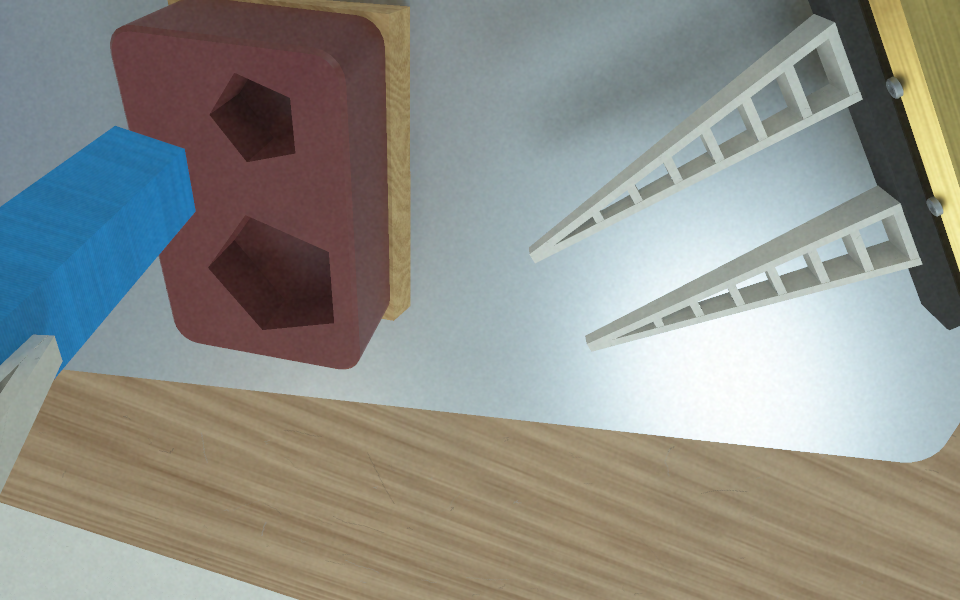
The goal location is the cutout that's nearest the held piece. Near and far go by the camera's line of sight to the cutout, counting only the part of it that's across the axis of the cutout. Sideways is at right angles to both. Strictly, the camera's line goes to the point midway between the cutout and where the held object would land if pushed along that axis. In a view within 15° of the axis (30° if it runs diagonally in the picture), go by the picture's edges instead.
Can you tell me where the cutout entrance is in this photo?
(255, 121)

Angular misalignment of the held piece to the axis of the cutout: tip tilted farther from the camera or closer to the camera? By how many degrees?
Farther, 11°

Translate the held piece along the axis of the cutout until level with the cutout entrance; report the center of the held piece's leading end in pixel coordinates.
(227, 116)

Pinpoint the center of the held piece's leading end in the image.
(146, 176)

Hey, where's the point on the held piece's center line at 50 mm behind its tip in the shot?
(26, 287)

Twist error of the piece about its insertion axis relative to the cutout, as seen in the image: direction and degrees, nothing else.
counterclockwise 2°

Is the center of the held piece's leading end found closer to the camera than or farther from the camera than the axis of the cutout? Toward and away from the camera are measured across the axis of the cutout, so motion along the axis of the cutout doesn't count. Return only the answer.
Farther

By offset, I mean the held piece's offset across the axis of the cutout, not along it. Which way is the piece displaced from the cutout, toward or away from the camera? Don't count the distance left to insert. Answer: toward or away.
away

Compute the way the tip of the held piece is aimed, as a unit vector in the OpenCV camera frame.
[0.01, -0.51, 0.86]
